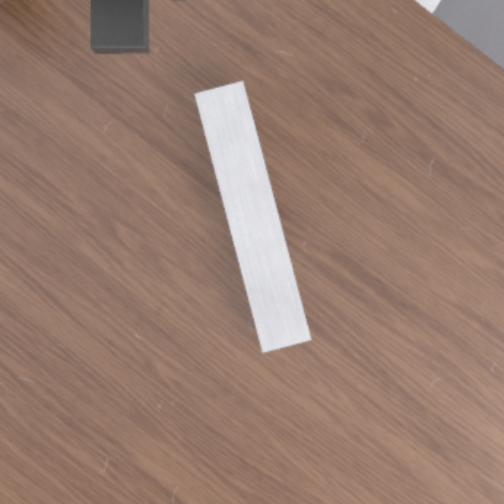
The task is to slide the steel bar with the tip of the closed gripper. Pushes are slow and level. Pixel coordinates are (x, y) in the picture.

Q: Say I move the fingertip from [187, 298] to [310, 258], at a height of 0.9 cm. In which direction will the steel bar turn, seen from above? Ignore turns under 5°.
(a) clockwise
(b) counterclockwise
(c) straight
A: b

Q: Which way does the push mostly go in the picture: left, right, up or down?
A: right
